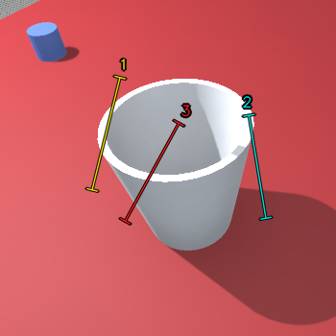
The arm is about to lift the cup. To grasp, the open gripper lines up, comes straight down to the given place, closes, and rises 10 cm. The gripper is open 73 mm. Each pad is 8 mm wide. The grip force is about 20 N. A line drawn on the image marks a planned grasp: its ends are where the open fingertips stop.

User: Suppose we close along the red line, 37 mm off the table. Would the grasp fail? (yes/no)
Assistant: no
